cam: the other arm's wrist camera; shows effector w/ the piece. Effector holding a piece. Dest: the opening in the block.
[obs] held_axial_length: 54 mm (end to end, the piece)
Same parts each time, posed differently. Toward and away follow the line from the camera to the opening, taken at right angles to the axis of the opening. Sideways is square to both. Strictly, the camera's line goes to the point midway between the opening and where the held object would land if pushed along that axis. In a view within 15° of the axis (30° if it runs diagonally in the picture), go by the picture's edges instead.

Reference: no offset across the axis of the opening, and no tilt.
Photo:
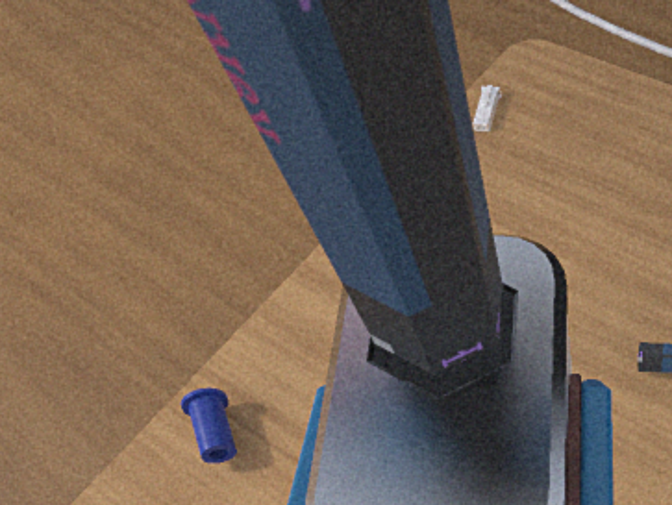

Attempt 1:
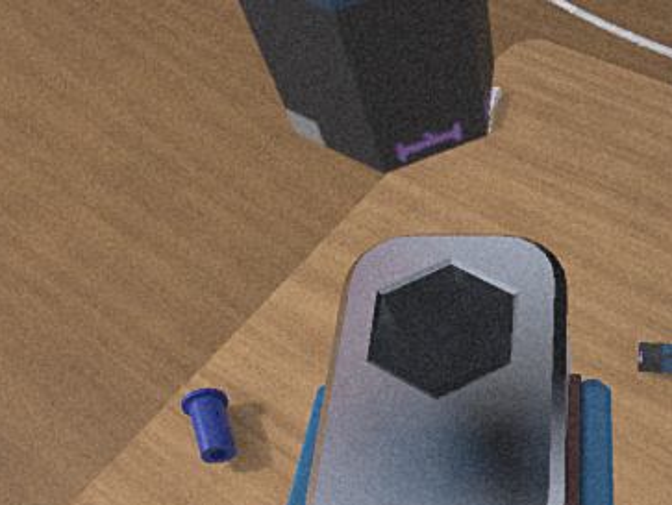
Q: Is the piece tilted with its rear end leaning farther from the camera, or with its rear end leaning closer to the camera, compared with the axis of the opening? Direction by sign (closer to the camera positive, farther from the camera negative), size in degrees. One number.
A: -2.0
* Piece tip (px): (398, 96)
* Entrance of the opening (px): (444, 325)
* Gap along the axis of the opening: 26.8 mm

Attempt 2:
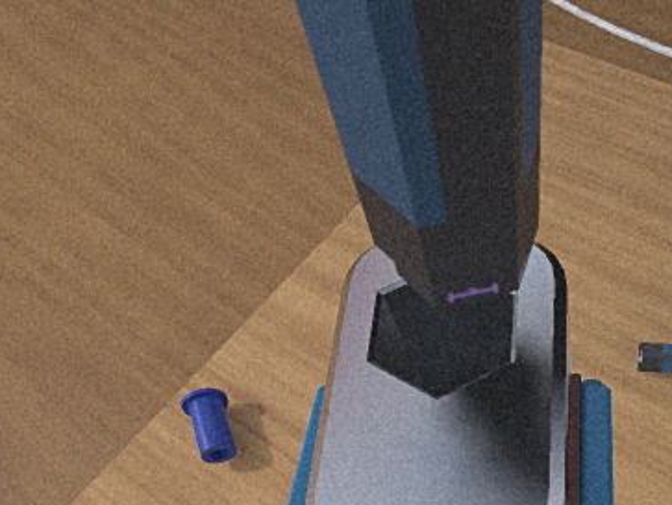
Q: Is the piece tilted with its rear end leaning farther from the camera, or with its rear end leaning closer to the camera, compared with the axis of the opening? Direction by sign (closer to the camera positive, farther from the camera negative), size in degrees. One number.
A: 2.2
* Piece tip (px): (460, 241)
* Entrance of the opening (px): (444, 325)
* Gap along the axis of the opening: 12.1 mm

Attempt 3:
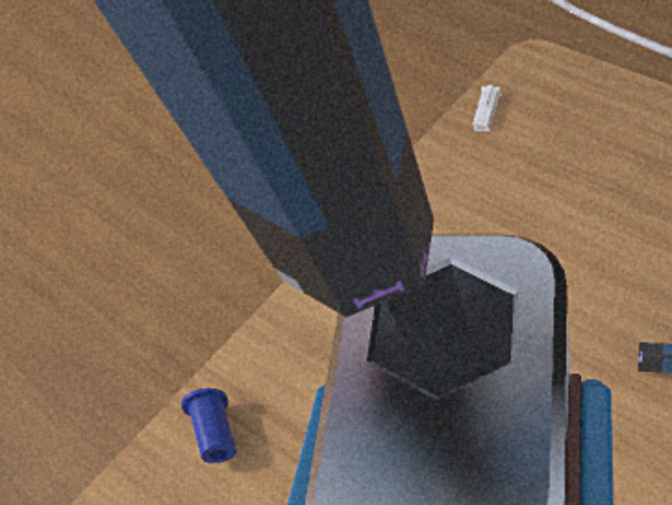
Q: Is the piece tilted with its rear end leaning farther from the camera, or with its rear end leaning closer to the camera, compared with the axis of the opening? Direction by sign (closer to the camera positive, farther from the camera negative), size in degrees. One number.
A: 0.0
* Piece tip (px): (360, 249)
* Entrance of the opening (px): (444, 325)
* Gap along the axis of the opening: 11.2 mm

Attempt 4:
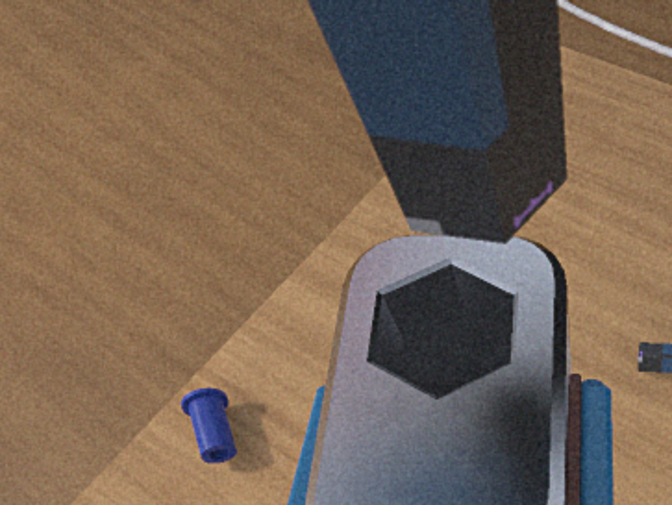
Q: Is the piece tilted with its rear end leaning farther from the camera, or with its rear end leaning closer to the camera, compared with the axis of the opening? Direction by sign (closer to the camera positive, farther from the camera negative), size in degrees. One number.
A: 6.9
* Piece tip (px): (475, 167)
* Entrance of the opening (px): (444, 325)
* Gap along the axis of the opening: 20.3 mm
